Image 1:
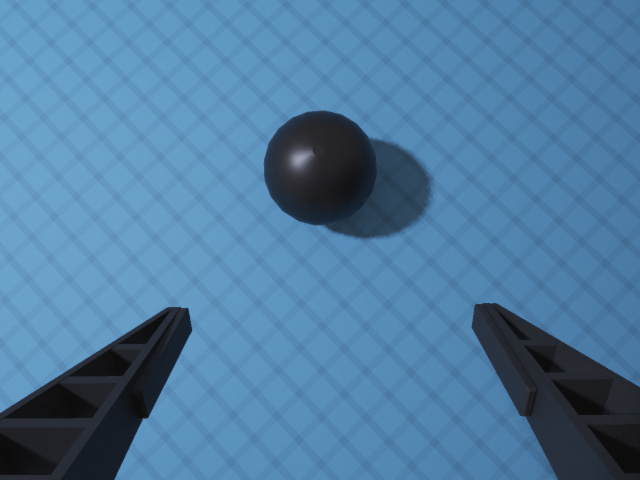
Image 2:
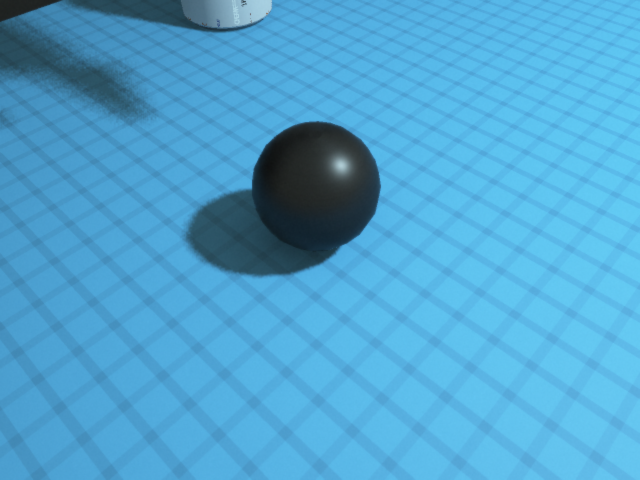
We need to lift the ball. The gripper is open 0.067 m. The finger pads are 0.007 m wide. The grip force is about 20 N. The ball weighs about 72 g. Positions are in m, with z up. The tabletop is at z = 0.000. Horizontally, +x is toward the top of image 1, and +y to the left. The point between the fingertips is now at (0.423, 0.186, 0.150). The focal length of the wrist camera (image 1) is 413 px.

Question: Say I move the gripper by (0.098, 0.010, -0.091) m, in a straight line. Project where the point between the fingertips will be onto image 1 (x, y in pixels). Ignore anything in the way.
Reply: (310, 100)

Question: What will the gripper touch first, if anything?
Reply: Nothing

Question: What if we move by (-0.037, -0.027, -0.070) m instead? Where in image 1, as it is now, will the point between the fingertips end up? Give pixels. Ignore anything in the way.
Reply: (398, 399)

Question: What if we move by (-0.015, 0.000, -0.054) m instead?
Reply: (330, 350)

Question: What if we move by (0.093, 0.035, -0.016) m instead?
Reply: (216, 4)
